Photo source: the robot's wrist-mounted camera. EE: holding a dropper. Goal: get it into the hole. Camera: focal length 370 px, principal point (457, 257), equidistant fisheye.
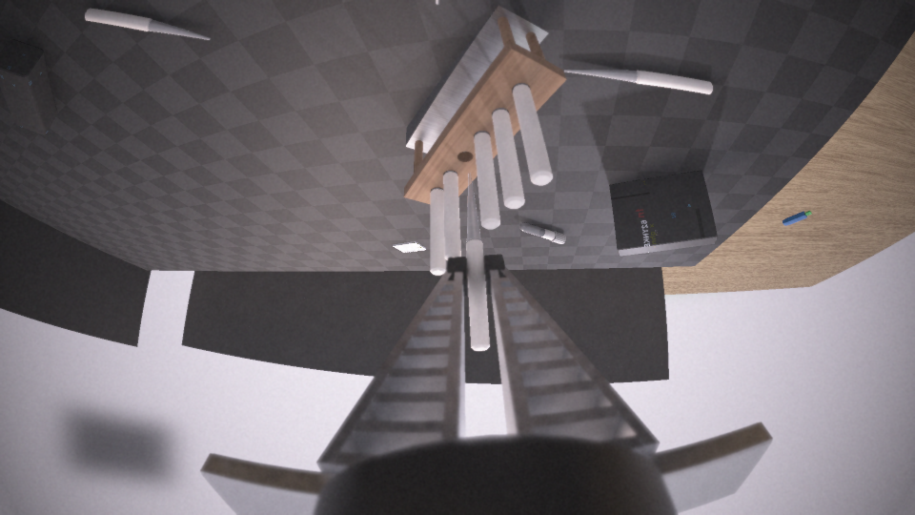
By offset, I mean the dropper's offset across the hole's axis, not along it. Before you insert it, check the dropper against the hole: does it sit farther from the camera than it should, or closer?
Farther
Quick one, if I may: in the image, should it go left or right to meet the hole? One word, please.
left
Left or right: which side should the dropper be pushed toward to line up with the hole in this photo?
left
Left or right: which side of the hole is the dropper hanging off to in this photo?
right
